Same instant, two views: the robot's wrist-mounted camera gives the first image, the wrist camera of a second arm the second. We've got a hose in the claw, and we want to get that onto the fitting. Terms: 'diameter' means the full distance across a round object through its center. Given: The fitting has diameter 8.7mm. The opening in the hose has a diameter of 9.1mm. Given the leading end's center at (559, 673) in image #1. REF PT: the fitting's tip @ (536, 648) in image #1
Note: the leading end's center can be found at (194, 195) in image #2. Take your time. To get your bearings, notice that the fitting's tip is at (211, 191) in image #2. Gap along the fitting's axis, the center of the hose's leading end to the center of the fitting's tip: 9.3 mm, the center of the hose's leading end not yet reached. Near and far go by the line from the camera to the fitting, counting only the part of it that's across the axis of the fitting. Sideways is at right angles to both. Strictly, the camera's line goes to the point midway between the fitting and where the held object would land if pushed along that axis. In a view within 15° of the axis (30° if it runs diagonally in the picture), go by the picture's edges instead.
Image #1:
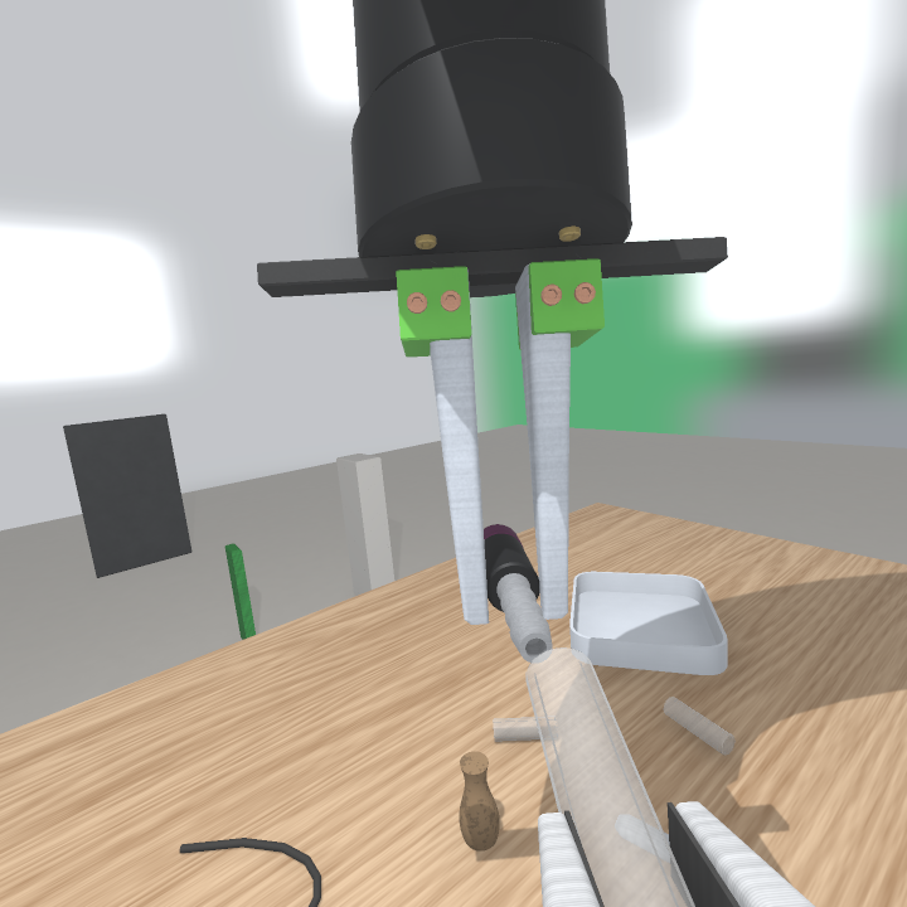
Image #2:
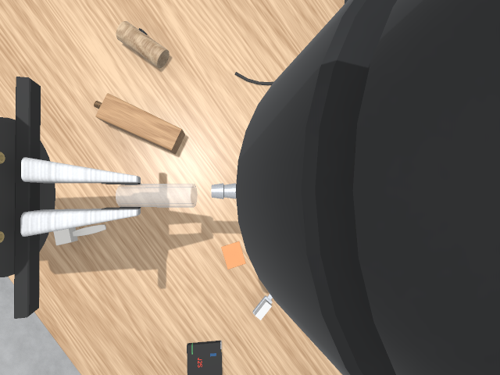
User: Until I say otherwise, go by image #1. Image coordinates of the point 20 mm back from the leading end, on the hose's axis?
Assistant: (594, 779)
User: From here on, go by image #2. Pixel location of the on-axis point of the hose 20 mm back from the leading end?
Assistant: (158, 195)
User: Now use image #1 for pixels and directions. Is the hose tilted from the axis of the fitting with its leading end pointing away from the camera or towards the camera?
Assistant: Towards
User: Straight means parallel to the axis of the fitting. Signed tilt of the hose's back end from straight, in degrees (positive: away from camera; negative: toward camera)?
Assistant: +11°
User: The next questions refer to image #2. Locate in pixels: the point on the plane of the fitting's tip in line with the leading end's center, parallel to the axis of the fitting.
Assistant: (211, 195)
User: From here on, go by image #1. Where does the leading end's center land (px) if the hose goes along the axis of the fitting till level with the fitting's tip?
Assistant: (547, 645)
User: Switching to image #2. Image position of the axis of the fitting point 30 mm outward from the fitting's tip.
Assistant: (154, 191)
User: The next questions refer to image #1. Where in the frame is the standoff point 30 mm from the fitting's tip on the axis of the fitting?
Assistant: (581, 766)
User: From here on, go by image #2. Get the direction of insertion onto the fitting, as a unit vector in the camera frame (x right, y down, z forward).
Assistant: [0.99, 0.00, 0.11]
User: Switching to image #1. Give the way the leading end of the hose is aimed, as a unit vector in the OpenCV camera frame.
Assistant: [-0.04, -0.35, 0.94]
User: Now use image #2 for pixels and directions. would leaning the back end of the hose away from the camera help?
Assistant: no
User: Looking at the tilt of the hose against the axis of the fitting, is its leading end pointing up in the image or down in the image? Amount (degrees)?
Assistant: 0°
